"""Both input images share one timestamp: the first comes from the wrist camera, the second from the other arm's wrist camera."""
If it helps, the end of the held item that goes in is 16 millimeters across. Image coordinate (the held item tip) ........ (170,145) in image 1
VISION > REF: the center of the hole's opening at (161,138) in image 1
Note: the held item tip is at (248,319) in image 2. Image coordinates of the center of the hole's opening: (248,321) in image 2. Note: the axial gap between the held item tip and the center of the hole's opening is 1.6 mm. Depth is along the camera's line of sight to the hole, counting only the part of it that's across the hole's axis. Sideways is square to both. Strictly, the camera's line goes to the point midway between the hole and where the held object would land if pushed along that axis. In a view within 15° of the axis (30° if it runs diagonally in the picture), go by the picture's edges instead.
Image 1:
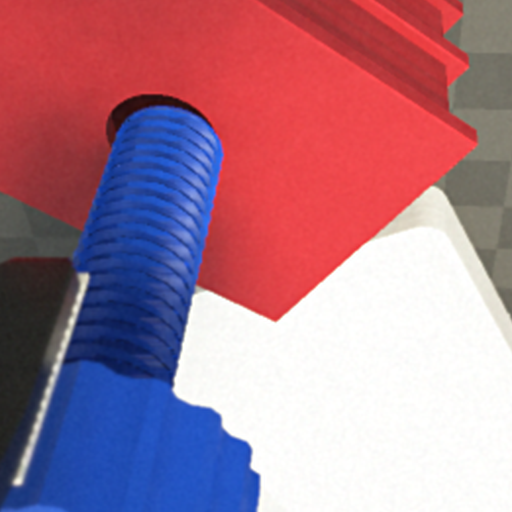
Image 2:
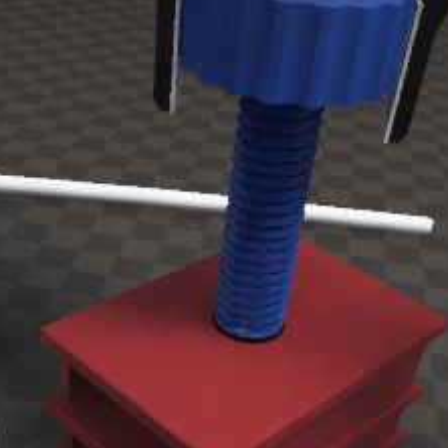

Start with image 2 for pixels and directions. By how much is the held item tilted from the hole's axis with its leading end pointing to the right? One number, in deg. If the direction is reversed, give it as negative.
0

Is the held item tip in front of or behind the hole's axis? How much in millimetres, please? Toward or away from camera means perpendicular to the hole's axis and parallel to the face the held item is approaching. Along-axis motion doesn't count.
In front, 1.7 mm

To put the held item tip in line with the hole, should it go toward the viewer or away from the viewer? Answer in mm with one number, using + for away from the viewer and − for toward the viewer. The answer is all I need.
1.7
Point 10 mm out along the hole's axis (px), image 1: (148,182)
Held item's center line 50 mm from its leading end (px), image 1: (88,439)
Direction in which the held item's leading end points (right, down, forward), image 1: [0.02, -0.69, 0.73]
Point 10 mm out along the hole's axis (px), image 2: (254,283)
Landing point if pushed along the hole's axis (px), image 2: (247,325)
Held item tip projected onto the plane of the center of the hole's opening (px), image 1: (172,138)

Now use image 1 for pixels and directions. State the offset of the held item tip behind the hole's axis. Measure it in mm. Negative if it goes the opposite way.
-0.6

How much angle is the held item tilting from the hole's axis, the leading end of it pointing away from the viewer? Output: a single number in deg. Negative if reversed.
0
